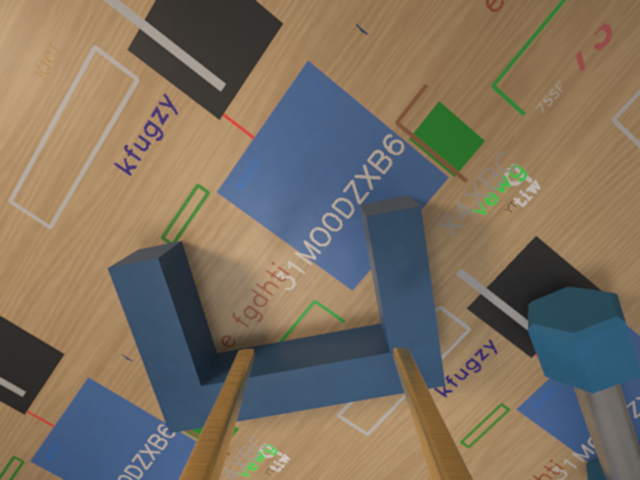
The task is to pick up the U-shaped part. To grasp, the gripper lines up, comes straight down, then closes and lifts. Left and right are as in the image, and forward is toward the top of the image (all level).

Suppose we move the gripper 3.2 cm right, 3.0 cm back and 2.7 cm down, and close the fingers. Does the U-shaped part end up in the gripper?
No.

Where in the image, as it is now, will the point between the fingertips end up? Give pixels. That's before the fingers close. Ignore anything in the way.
(382, 374)

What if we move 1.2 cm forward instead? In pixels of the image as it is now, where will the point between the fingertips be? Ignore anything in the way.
(323, 329)

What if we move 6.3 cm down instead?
(323, 295)

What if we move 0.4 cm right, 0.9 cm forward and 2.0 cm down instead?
(331, 314)
